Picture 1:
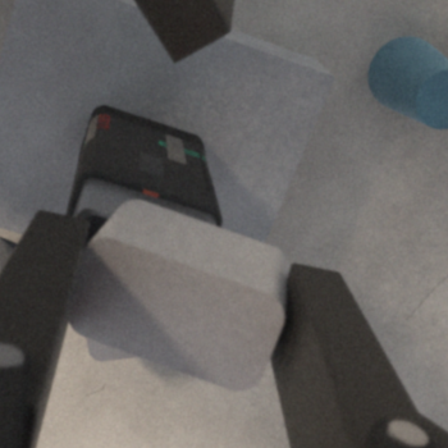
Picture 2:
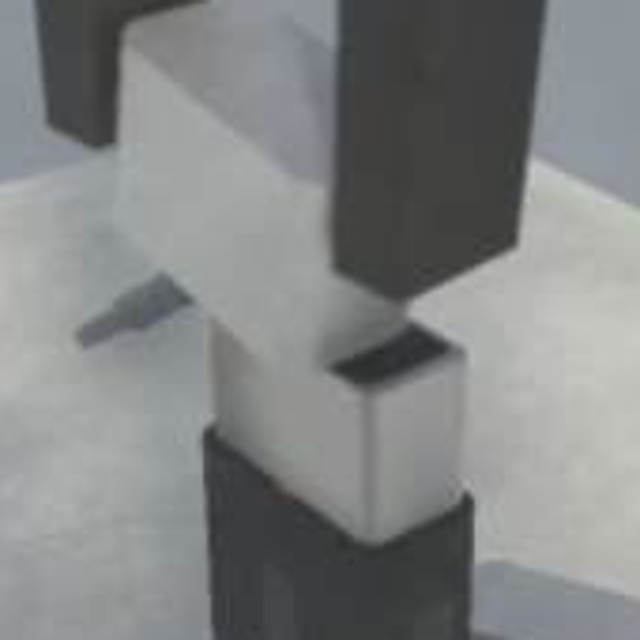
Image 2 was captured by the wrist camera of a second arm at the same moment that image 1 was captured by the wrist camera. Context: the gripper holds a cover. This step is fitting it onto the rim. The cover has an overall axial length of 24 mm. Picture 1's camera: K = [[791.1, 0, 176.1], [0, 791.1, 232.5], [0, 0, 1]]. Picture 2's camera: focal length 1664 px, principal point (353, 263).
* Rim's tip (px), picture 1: (143, 260)
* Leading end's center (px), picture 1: (193, 266)
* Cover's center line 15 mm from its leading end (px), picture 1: (181, 296)
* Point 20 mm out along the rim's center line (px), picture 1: (143, 307)
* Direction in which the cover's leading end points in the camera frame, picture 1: [0.16, -0.31, 0.94]
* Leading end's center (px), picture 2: (257, 267)
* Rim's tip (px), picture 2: (332, 320)
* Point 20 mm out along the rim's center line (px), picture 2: (331, 150)
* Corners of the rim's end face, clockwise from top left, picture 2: (200, 289), (301, 253), (475, 354), (369, 399)
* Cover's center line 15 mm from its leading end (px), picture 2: (271, 154)
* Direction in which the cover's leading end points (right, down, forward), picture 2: [-0.13, 0.79, 0.60]
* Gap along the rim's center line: 4.0 mm
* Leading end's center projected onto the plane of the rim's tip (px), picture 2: (258, 299)
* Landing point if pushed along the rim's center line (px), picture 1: (192, 258)

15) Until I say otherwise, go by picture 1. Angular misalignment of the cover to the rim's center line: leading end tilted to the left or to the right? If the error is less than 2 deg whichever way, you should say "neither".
Right

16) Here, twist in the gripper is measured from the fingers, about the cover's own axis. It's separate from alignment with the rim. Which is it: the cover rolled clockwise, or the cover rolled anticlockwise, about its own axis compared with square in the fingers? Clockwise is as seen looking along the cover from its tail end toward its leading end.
Clockwise

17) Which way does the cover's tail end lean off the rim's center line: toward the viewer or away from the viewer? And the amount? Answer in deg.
5 deg toward

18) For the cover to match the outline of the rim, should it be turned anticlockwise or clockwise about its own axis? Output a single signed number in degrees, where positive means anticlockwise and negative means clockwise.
-2

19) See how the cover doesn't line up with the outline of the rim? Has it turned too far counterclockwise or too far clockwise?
counterclockwise
